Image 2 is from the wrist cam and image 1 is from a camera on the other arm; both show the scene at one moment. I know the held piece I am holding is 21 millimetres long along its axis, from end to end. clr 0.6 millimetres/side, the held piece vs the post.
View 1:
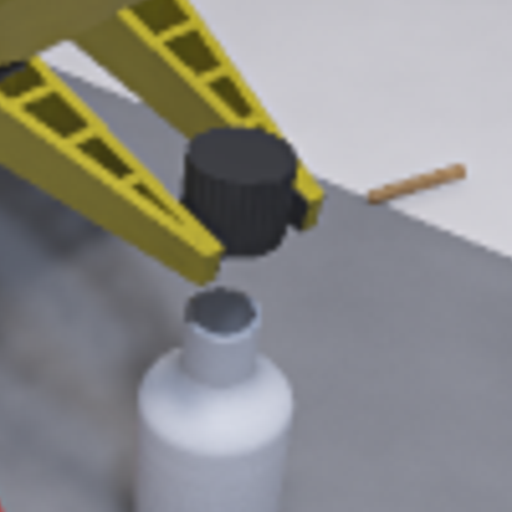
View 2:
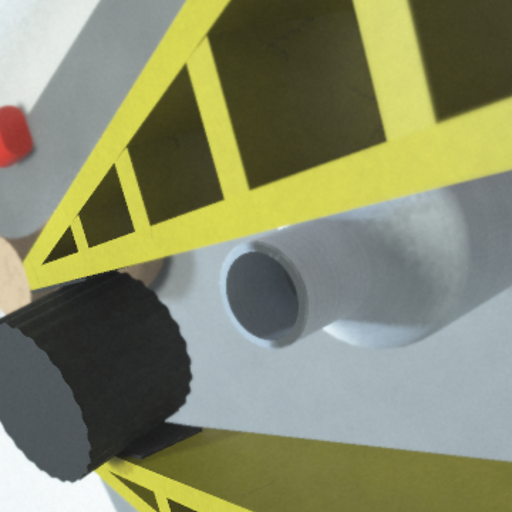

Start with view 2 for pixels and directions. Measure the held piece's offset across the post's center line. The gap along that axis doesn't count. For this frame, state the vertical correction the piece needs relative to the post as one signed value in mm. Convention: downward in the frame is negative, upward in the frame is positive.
-2 mm
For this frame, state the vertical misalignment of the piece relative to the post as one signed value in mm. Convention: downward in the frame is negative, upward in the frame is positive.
+2 mm
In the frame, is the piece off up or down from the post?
up
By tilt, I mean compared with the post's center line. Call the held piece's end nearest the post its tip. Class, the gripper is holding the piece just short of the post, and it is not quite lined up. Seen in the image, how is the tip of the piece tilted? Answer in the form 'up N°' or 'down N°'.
up 6°
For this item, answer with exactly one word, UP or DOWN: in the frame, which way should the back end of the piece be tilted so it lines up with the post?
UP
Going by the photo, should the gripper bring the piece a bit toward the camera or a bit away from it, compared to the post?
A bit toward the camera, 1 mm.
